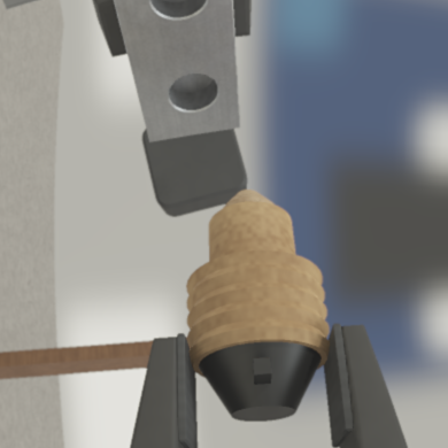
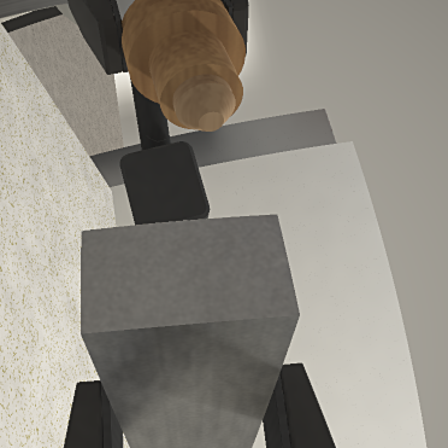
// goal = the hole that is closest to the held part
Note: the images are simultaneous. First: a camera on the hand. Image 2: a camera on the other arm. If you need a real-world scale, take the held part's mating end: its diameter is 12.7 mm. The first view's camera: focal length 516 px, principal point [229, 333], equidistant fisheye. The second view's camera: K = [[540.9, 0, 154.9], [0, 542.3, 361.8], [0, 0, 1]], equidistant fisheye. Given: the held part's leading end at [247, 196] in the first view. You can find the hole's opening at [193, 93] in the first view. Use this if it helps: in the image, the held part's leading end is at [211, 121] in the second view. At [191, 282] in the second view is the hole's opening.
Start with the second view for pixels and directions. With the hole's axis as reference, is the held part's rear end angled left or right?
left
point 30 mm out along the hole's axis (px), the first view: [207, 175]
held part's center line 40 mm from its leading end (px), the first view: [260, 367]
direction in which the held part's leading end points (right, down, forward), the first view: [-0.04, -0.92, 0.39]
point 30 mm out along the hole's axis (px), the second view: [175, 151]
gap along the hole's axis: 37.9 mm
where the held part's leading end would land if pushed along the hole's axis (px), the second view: [240, 278]
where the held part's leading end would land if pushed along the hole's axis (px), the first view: [223, 89]
